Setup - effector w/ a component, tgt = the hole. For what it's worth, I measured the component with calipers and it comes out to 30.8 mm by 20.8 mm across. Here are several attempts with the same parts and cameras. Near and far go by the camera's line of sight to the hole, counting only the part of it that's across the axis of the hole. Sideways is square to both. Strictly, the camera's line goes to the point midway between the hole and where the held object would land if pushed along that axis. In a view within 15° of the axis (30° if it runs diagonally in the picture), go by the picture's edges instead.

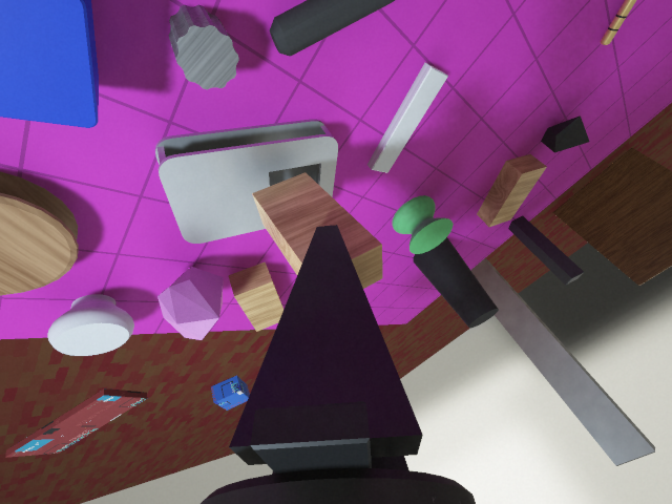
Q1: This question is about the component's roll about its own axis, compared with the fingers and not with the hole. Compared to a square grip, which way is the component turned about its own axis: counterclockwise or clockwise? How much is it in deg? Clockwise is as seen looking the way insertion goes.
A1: 2° counterclockwise
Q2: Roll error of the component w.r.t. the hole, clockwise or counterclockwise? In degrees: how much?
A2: 9° counterclockwise
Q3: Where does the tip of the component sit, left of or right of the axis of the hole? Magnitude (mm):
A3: 10.2 mm left
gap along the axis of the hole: 14.7 mm

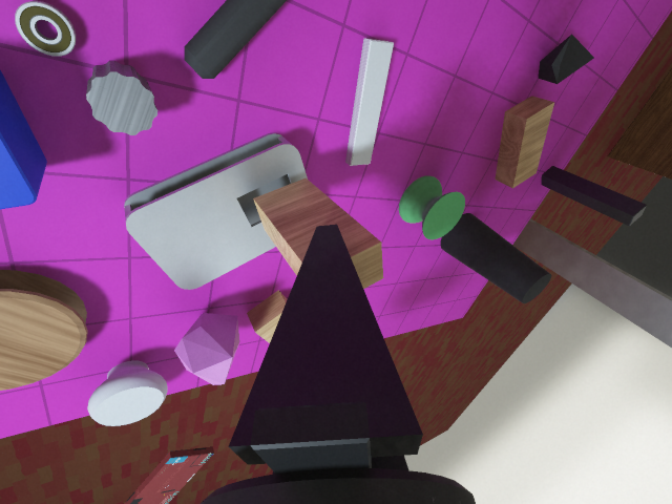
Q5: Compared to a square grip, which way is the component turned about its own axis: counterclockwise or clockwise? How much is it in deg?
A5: 1° counterclockwise
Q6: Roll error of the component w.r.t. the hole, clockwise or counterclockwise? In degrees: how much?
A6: 5° clockwise
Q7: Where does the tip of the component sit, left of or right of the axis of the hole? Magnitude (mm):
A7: 5.7 mm right
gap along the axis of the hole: 9.8 mm

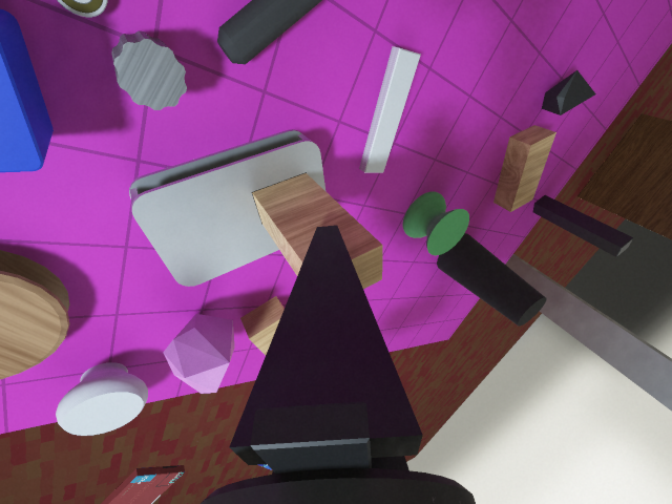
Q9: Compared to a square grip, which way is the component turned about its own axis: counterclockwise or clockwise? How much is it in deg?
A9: 0°
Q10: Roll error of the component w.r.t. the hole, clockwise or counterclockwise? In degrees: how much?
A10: 0°
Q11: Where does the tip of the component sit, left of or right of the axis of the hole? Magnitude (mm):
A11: 0.0 mm
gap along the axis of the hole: 0.2 mm

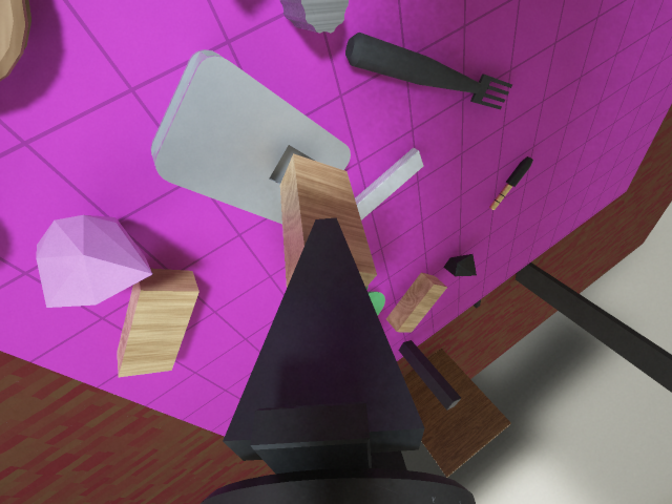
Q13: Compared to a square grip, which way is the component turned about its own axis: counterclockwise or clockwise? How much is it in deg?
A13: 31° clockwise
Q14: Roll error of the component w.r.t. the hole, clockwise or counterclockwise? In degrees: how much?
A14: 16° counterclockwise
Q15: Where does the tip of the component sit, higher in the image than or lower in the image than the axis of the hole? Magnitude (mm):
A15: 3.1 mm higher
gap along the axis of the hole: 13.2 mm

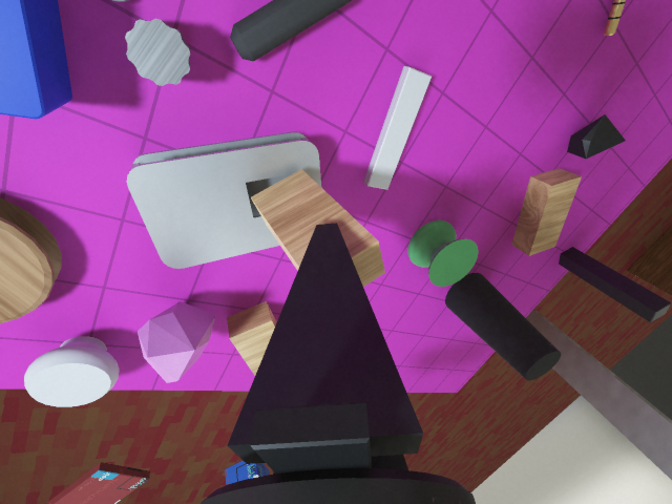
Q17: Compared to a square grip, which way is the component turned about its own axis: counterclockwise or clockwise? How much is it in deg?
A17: 10° counterclockwise
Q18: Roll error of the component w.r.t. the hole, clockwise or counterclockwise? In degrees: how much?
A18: 16° counterclockwise
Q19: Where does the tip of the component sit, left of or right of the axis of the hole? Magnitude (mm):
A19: 2.1 mm right
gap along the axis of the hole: 4.8 mm

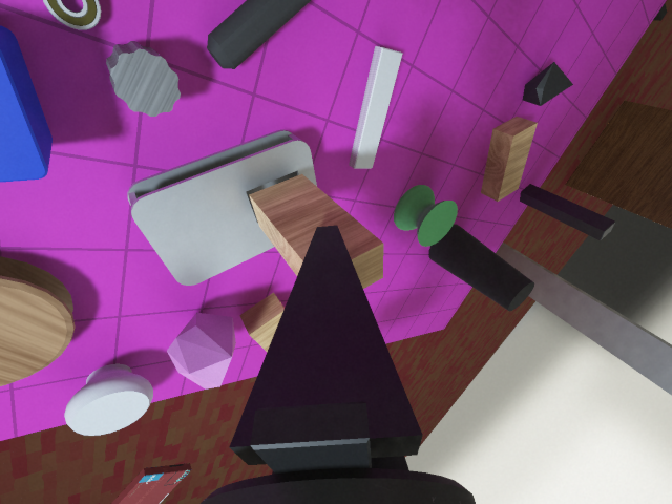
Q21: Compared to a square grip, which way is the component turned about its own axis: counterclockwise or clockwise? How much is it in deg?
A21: 0°
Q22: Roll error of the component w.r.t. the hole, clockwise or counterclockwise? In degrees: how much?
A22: 1° clockwise
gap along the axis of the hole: 8.1 mm
